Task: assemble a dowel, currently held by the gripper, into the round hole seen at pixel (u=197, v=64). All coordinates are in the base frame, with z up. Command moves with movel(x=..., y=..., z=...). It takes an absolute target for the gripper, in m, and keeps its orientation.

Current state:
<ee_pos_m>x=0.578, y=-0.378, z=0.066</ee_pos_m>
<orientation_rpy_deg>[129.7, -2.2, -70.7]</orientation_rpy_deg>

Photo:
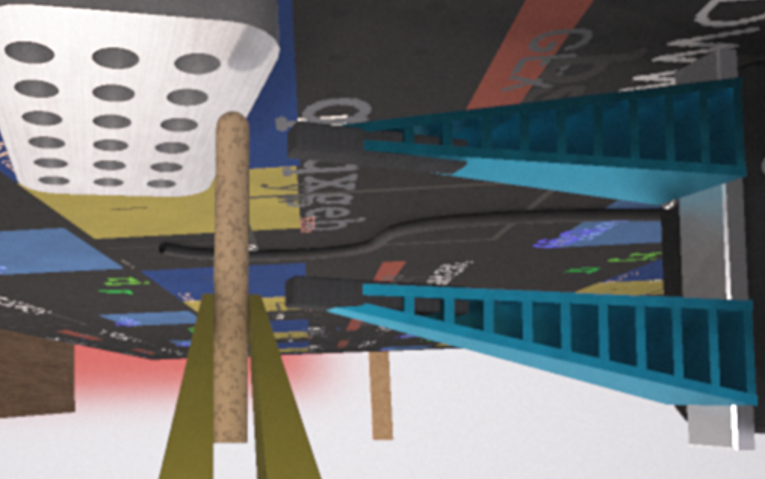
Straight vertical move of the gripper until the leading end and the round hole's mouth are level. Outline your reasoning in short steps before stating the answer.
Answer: Now at x=0.578, y=-0.378, z=0.066
Move by x=0.000, y=0.000, z=-0.006
x: 0.578 + 0.000 = 0.578
y: -0.378 + 0.000 = -0.378
z: 0.066 - 0.006 = 0.060
Answer: movel(x=0.578, y=-0.378, z=0.060)

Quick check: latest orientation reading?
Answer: [129.7, -2.2, -70.7]
